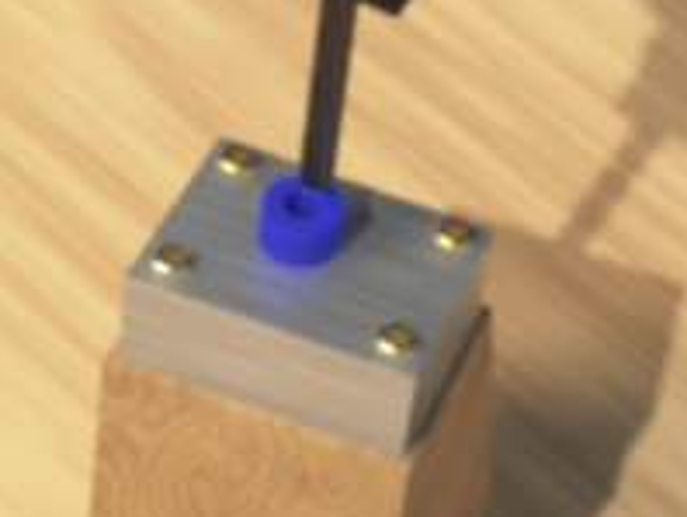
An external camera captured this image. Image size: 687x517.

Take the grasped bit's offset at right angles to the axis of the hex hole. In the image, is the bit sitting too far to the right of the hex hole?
Yes
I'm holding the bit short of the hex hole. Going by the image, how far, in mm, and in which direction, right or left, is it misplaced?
1 mm, right
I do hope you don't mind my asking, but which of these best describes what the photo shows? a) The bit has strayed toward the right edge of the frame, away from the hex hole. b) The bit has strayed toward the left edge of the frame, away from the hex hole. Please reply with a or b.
a
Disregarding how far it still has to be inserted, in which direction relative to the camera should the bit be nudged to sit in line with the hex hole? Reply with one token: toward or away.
toward
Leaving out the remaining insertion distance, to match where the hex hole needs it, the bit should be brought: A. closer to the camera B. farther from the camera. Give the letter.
A
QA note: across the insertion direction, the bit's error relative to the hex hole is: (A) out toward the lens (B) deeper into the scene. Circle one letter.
B
